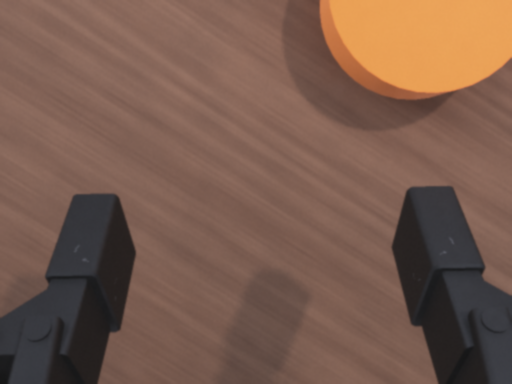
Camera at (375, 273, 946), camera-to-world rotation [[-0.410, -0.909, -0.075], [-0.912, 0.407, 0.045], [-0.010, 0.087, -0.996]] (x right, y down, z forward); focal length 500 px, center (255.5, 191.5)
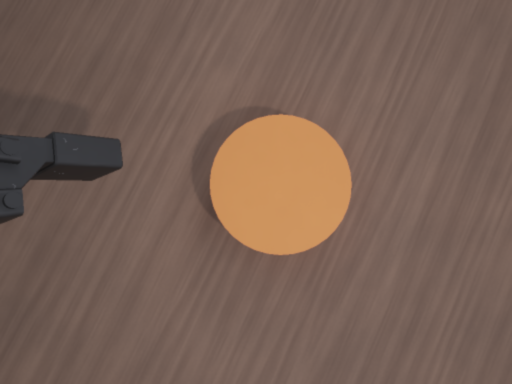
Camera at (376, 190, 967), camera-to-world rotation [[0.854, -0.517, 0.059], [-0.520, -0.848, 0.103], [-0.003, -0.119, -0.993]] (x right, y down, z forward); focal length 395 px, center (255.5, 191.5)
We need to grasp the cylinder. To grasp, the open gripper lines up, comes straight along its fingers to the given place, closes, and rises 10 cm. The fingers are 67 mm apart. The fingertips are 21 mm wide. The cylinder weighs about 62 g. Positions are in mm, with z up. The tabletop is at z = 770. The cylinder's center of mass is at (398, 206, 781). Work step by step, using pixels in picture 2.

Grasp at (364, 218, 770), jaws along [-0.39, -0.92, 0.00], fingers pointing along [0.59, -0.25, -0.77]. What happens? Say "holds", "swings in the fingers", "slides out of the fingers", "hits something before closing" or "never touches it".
Open fingertips: (198, 139) and (216, 271)
Their height above the table: 0 mm
Way in: a finger hits the table at (170, 140).
Answer: hits something before closing
